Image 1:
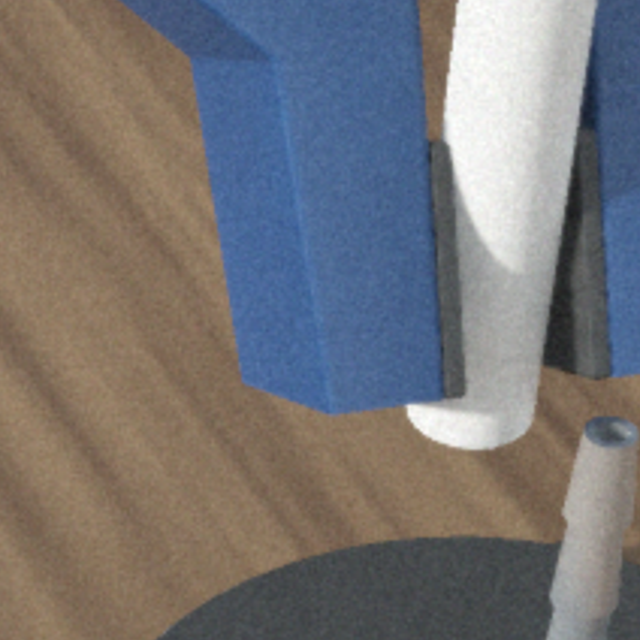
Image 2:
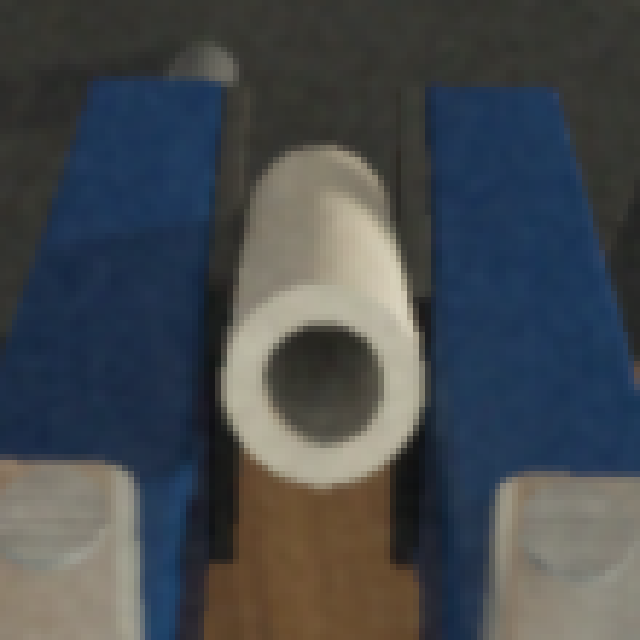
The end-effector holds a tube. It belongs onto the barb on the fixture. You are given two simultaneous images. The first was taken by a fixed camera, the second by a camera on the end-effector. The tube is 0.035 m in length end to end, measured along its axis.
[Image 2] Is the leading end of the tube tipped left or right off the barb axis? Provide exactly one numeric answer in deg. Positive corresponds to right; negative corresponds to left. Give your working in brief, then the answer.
Leading end at x=318, y=217
30 mm back along its center line: x=322, y=350
If it were straight, that would be at x=314, y=371
The difference has a component of 8.0 px right
At about 23.61 px/mm, that's 8.0 / 23.61 = 0.3 mm
Its back end leans asin(0.3 / 30) = 1° that way, so its leading end points left
Answer: -1
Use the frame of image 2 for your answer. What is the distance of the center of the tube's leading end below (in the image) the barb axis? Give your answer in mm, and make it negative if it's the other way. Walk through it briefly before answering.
Leading end at x=318, y=217, barb at x=174, y=148
Gap along the axis ≈ 0.3 mm
Pushed straight on, it lands at x=318, y=216
Its miss has a component of 67.2 px down in the image
Scale that way ≈ 17.71 px/mm
Offset = 67.2 / 17.71 = 3.8 mm
Answer: 3.8
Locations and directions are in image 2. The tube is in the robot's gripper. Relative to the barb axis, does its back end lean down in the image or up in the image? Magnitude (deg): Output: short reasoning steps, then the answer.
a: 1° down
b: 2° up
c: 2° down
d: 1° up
Leading end at x=318, y=217
30 mm back along its center line: x=322, y=350
If it were straight, that would be at x=314, y=371
The difference has a component of 20.9 px up in the image
At about 23.65 px/mm, that's 20.9 / 23.65 = 0.9 mm
Its back end leans asin(0.9 / 30) = 2° that way, so its leading end points down in the image
Answer: b
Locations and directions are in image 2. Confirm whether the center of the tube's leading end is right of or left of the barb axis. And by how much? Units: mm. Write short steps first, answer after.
Leading end at x=318, y=217, barb at x=174, y=148
Gap along the axis ≈ 0.3 mm
Pushed straight on, it lands at x=318, y=216
Its miss has a component of 144.6 px right
Scale that way ≈ 17.69 px/mm
Offset = 144.6 / 17.69 = 8.2 mm
Answer: 8.2 mm right
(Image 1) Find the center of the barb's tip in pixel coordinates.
x=611, y=432
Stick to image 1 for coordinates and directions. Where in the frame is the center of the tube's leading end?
x=469, y=413
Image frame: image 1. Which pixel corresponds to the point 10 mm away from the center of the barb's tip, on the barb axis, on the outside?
x=632, y=303
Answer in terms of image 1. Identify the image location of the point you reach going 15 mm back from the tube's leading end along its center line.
x=496, y=219
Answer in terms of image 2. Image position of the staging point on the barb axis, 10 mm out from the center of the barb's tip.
x=160, y=184
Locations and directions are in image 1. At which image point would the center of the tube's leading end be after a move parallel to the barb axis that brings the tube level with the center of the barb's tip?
x=469, y=416
